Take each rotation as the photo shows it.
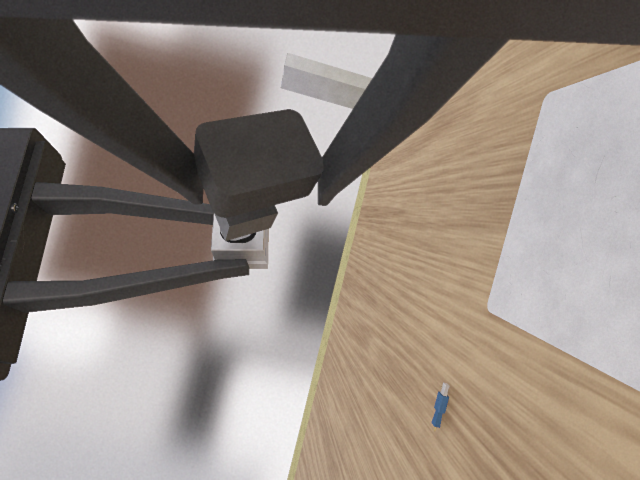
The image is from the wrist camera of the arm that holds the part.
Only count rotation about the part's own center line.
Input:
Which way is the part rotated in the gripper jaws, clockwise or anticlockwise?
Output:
anticlockwise
